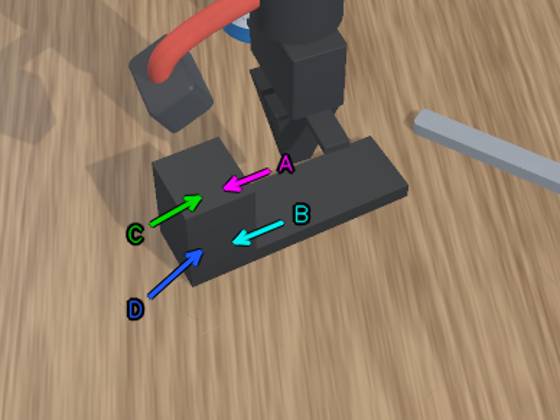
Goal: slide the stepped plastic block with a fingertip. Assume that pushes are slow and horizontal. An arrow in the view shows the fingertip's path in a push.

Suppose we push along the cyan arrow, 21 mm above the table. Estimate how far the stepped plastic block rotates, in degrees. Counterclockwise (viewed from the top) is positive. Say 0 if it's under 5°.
-6

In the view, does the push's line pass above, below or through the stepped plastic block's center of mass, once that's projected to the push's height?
Below it

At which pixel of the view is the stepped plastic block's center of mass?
(239, 207)

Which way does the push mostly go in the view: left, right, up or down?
left
